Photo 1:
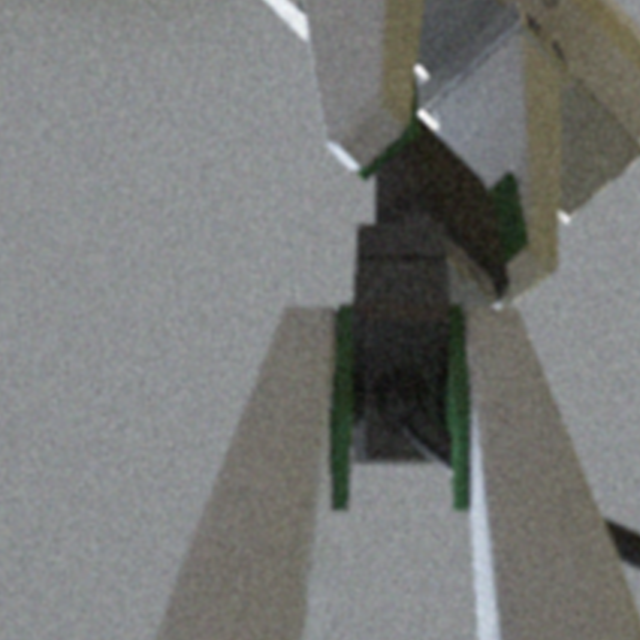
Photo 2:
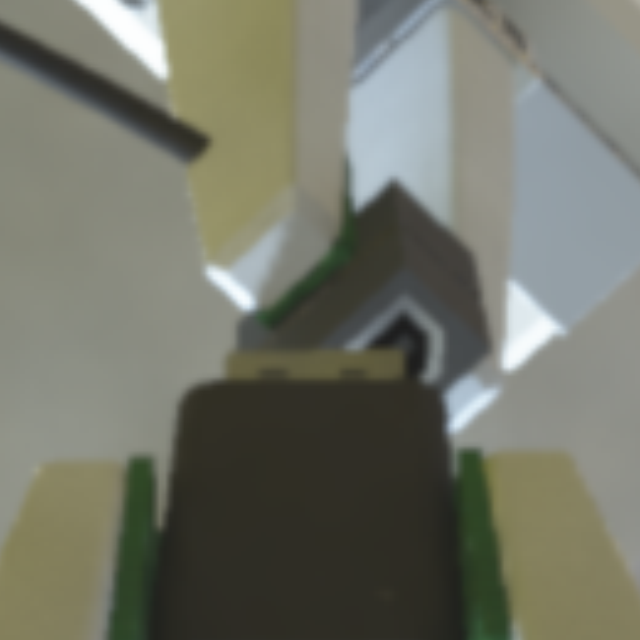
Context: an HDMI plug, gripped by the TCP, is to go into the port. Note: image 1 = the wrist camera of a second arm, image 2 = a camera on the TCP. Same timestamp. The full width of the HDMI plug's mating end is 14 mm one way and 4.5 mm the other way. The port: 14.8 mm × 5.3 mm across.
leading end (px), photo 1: [445, 278]
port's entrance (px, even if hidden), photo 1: [401, 298]
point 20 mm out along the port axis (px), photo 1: [401, 235]
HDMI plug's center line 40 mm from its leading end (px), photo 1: [435, 180]
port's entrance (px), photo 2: [362, 388]
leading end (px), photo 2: [314, 374]
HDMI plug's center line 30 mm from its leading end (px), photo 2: [309, 563]
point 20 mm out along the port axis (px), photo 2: [369, 495]
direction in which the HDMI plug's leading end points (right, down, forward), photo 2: [0.00, -0.39, 0.92]
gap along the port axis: 6.1 mm
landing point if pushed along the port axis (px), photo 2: [313, 345]
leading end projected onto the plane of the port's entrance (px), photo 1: [446, 298]
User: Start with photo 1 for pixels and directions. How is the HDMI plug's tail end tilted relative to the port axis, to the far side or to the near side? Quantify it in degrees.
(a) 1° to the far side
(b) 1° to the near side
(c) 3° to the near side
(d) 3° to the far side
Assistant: d
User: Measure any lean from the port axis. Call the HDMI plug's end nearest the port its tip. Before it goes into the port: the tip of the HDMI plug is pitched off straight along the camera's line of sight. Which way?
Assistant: Toward the lens
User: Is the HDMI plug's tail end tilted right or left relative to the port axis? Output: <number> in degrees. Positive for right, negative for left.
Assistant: -1
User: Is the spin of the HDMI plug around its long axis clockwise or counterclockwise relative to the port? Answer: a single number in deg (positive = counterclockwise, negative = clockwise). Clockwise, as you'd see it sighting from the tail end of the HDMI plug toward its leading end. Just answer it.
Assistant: -44
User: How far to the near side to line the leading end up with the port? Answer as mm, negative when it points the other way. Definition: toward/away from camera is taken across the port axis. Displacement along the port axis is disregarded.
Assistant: 0.3
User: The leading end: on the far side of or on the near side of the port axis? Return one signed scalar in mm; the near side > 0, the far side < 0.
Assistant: -0.3
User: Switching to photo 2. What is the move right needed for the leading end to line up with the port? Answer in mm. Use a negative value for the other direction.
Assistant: 3.8
